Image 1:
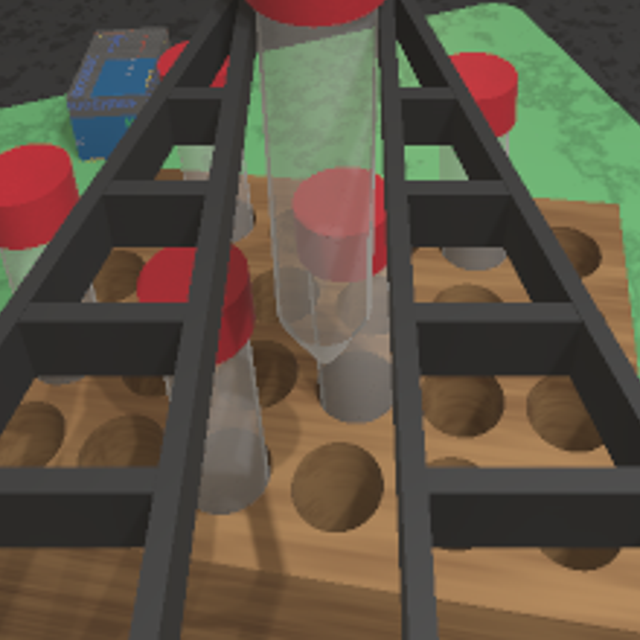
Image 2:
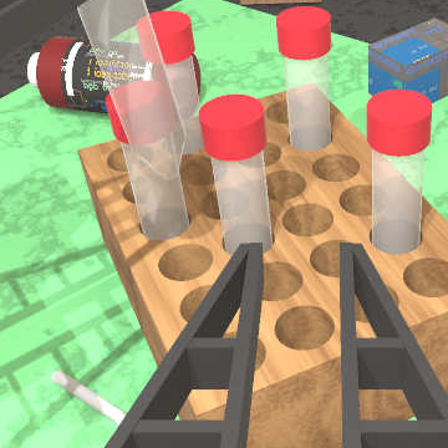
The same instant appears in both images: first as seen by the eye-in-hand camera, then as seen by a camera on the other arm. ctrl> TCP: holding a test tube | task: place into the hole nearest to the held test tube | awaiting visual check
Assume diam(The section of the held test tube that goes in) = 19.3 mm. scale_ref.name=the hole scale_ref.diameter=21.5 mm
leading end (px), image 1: (325, 352)
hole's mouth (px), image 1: (337, 485)
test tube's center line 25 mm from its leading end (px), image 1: (323, 277)
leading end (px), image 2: (171, 175)
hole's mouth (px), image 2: (185, 261)
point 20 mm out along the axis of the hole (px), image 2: (177, 223)
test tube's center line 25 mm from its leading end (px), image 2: (152, 122)
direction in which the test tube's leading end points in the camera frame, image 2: [0.10, 0.68, 0.73]
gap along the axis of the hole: 41.9 mm
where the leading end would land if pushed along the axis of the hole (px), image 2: (188, 260)
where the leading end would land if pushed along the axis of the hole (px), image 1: (337, 480)
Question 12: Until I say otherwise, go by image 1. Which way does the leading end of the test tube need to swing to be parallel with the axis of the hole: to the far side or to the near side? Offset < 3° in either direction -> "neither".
near side
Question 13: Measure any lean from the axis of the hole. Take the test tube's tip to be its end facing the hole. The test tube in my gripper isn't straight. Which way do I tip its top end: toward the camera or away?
Away from the camera.
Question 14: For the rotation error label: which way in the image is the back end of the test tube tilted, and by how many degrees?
Right, 2°
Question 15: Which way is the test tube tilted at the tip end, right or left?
Left
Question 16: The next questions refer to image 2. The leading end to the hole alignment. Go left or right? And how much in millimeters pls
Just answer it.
1.1 mm left
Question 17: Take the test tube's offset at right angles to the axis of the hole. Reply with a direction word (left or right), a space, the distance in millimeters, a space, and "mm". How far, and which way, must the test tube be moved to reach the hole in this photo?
left 1.1 mm
